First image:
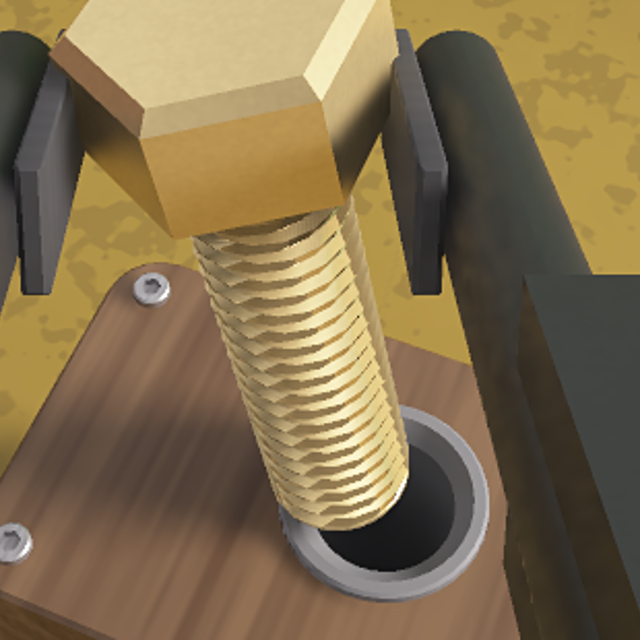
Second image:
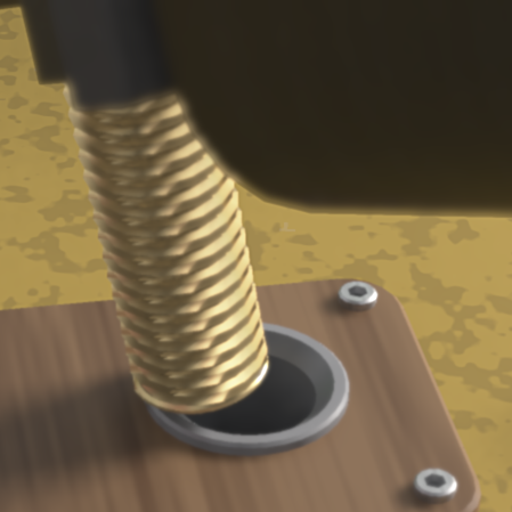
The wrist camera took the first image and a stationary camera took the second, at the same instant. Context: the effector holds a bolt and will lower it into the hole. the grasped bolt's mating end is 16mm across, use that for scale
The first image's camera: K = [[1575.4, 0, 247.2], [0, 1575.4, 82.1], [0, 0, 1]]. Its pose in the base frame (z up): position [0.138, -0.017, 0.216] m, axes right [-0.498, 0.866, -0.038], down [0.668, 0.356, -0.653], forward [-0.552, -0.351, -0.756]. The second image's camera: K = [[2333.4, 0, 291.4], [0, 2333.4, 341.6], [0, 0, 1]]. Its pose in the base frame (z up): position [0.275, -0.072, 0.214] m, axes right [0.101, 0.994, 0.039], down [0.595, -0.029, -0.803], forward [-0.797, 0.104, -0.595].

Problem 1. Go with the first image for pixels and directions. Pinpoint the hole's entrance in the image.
(383, 494)
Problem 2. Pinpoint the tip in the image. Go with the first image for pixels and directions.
(341, 471)
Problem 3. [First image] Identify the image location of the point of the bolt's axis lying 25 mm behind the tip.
(304, 336)
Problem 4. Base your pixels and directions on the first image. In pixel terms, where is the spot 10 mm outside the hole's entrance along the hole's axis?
(386, 452)
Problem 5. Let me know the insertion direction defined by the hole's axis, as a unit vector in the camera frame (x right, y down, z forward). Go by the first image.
[0.04, 0.65, 0.76]
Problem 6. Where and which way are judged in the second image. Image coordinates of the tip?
(202, 373)
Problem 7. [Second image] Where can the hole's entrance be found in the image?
(246, 380)
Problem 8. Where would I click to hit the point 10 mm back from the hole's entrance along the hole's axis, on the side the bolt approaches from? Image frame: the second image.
(248, 309)
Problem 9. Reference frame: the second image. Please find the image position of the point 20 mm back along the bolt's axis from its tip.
(170, 229)
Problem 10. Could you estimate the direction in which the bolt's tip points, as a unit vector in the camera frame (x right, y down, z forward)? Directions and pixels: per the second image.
[0.15, 0.79, 0.59]
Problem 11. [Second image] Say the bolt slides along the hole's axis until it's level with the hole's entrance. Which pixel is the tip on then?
(201, 383)
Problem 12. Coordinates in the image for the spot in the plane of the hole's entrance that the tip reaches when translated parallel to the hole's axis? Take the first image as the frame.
(341, 477)
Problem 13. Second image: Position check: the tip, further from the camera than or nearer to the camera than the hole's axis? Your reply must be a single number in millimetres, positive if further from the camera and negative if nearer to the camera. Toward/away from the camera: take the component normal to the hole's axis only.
-0.9
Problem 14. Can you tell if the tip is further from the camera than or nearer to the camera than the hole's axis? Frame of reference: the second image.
Nearer
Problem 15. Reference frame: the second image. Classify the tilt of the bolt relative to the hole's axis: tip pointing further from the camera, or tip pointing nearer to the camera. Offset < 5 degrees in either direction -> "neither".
neither
